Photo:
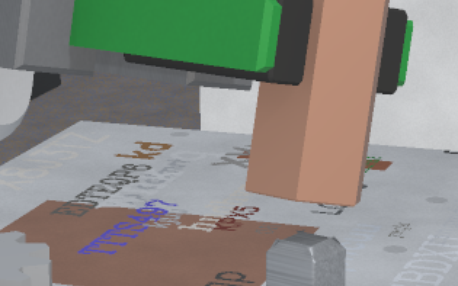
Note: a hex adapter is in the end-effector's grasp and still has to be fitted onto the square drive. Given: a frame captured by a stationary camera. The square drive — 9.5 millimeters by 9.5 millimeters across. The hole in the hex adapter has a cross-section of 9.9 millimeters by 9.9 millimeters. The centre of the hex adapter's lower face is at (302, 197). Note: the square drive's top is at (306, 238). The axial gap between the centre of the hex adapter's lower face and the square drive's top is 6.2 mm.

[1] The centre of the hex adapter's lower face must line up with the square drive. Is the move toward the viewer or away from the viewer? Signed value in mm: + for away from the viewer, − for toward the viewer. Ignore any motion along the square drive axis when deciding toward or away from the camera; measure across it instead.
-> -3

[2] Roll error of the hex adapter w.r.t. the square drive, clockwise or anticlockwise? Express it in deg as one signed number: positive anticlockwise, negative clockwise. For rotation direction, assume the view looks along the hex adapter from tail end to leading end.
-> -3

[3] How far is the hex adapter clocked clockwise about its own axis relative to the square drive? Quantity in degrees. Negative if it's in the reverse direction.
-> 3

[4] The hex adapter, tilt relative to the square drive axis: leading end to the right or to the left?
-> left

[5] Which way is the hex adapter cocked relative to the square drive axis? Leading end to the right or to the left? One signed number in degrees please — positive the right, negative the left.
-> -7

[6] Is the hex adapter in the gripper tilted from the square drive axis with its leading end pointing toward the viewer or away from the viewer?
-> toward

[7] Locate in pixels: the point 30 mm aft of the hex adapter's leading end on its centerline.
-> (329, 10)

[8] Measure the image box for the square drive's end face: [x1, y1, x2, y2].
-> [272, 228, 340, 249]

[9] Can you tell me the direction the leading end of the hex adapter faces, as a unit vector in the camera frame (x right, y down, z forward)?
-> [-0.12, 0.98, 0.13]

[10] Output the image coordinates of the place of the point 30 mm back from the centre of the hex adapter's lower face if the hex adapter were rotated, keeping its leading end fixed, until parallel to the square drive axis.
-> (305, 11)

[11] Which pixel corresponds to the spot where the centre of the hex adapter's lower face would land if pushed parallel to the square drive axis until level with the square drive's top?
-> (302, 233)
